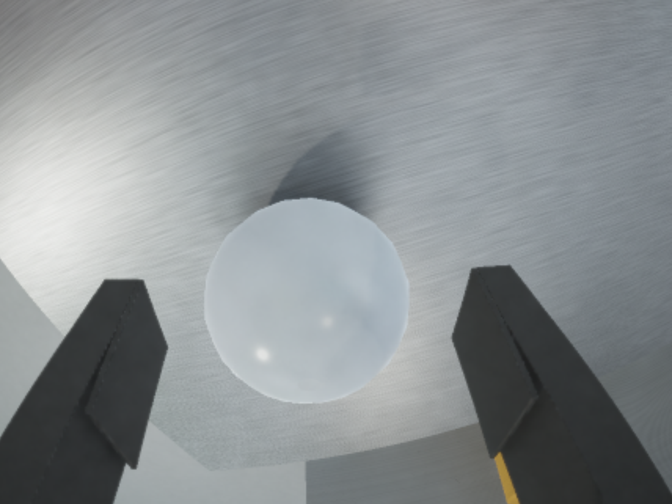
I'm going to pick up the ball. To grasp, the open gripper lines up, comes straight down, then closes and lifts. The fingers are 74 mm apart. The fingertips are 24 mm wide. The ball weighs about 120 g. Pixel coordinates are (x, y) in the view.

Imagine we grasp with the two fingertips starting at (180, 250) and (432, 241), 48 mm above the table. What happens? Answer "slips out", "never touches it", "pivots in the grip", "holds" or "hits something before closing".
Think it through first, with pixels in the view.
Way in: clear.
The fingers overlap it by 18 mm from their tips.
They meet a corner or a slope.
That's too steep for friction to hold.
Answer: slips out
